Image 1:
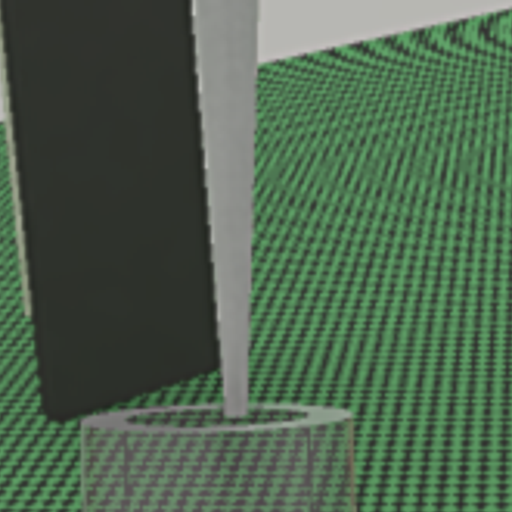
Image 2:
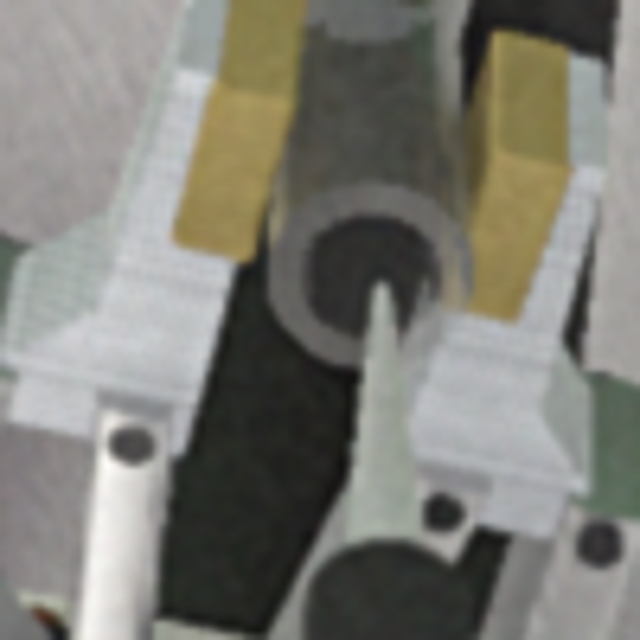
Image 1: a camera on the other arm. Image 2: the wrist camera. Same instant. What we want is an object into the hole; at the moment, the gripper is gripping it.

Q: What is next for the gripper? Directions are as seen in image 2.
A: It's lined up and straight, so push it straight in.
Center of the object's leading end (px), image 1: (236, 415)
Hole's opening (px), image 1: (216, 416)
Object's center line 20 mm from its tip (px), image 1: (227, 83)
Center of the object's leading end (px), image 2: (382, 292)
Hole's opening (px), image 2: (370, 277)
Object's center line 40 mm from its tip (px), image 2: (385, 563)
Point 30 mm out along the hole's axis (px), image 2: (372, 471)
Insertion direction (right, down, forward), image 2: [0.00, -0.55, 0.84]
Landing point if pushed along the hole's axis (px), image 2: (382, 291)
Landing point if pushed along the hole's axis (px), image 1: (236, 418)
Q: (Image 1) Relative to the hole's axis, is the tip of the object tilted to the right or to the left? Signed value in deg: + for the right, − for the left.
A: 0
